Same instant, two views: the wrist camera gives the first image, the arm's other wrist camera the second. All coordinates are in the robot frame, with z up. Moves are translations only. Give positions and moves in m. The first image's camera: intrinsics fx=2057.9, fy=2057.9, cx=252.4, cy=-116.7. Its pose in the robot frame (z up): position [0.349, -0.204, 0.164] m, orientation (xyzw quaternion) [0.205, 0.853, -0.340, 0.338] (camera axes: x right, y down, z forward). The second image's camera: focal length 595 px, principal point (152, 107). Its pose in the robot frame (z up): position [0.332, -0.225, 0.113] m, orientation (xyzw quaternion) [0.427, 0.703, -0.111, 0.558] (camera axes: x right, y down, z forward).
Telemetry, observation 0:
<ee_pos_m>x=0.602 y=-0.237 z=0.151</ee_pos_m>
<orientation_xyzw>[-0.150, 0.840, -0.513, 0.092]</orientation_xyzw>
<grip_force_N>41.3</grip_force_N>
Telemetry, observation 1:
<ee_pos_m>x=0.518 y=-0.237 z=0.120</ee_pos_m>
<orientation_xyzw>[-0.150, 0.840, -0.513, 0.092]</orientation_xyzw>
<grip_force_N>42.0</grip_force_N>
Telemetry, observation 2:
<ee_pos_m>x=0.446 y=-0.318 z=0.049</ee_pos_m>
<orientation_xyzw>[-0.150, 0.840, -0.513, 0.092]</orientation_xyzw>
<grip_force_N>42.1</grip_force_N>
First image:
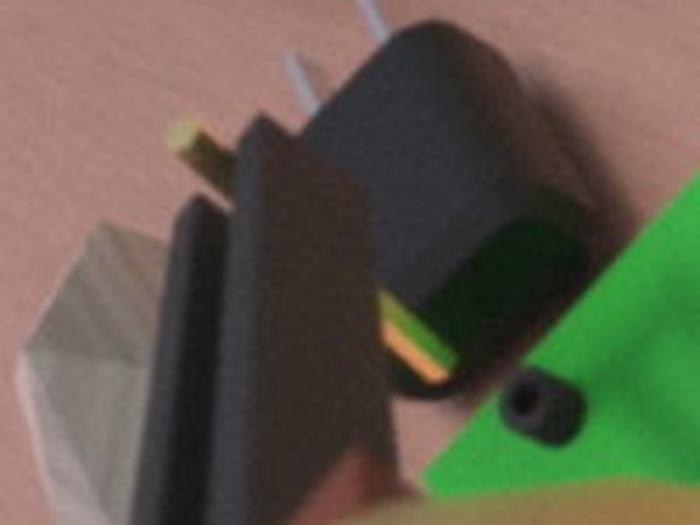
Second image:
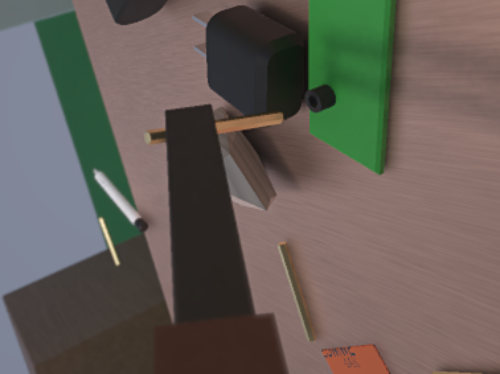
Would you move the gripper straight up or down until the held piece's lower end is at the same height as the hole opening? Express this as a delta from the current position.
x=0.000 y=0.000 z=-0.012
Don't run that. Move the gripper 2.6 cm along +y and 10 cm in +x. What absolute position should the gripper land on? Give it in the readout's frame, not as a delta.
x=0.546 y=-0.292 z=0.049
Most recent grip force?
42.1 N
